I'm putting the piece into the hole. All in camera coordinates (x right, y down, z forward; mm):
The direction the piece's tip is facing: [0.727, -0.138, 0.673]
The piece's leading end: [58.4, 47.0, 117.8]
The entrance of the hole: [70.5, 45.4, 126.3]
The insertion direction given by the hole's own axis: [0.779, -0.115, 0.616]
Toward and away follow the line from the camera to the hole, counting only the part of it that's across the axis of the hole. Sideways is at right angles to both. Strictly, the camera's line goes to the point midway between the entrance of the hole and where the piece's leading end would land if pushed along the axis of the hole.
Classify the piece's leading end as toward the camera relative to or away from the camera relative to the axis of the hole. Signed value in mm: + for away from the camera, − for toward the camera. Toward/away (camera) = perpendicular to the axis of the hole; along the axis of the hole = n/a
0
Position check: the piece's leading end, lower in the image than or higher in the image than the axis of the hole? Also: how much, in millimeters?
higher, 1 mm
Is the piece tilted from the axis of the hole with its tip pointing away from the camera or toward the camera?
away
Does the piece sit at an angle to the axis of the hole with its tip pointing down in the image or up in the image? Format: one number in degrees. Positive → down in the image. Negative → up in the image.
-4
